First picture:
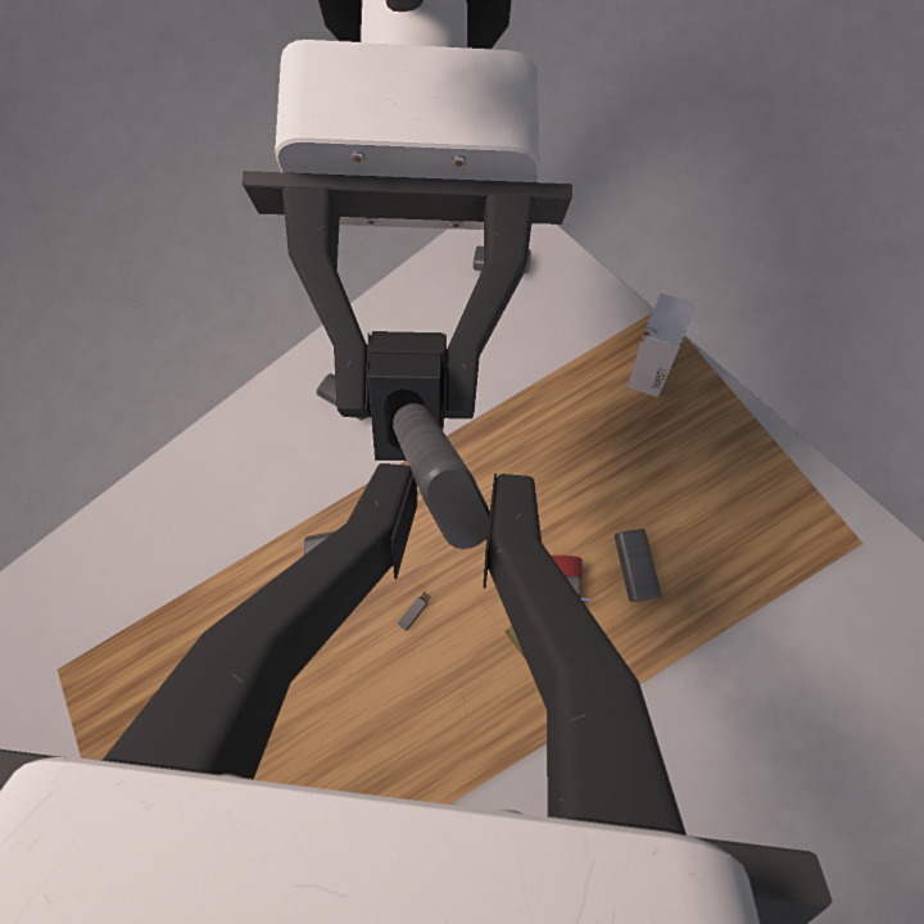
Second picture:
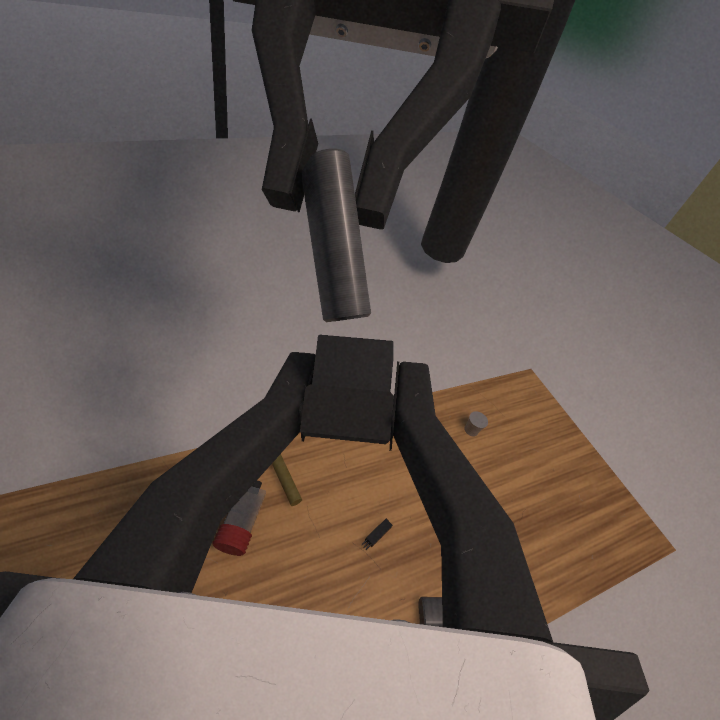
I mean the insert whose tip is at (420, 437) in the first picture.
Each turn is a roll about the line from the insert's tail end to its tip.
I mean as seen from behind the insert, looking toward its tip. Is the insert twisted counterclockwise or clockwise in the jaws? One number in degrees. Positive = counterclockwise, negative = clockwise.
27

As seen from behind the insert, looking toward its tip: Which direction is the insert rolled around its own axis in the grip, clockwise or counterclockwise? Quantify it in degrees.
27° counterclockwise
